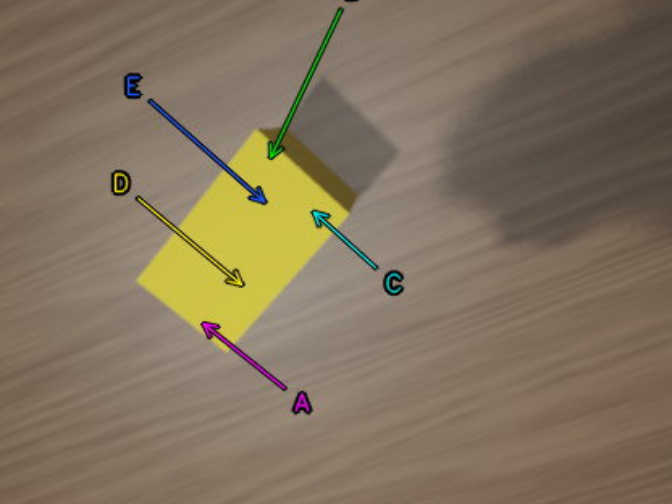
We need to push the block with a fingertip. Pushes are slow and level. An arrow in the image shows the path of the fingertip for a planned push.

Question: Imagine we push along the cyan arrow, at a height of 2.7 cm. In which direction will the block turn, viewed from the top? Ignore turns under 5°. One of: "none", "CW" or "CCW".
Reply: CCW
